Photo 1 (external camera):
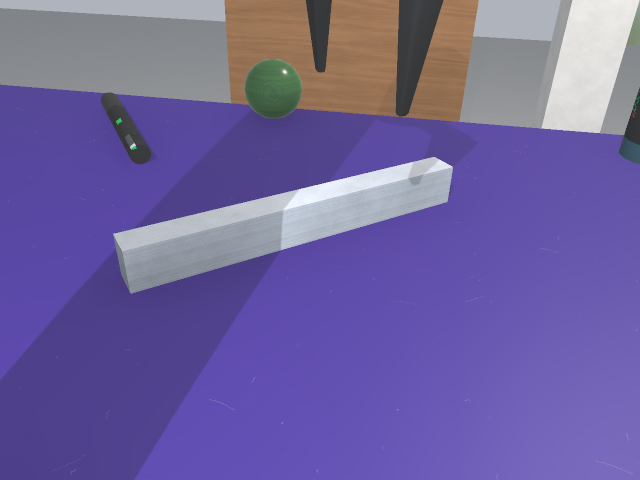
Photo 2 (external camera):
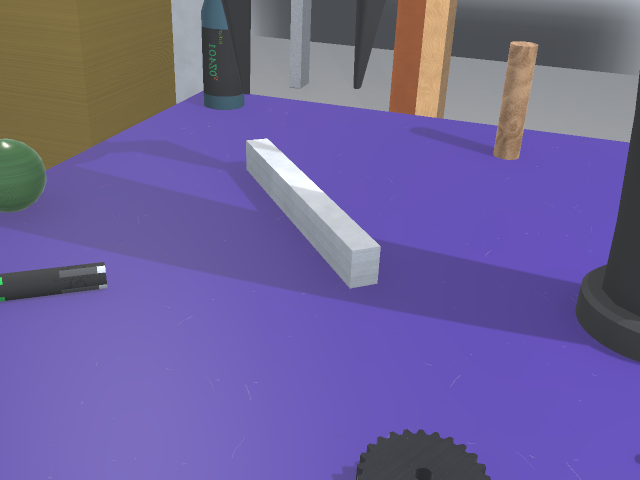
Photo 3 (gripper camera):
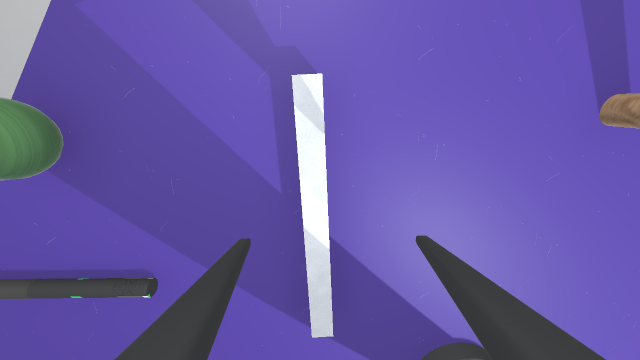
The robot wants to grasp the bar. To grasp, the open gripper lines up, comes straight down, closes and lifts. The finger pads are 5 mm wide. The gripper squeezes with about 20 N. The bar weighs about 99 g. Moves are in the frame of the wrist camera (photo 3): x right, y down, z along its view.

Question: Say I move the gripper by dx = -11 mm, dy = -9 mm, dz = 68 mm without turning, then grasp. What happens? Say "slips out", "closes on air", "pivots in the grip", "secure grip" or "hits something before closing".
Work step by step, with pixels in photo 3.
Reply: Open fingertips: (260, 207) and (367, 206)
Their height above the table: 21 mm
Way in: clear.
The fingers overlap it by 5 mm from their tips.
Width at the pads: 18 mm
Once gripped, the pads press on it head-on.
Weight: about 99 g
Center of mass: (315, 220), 16 mm horizontally from the middle of where it's gripped
The pads can hold that.
Answer: secure grip
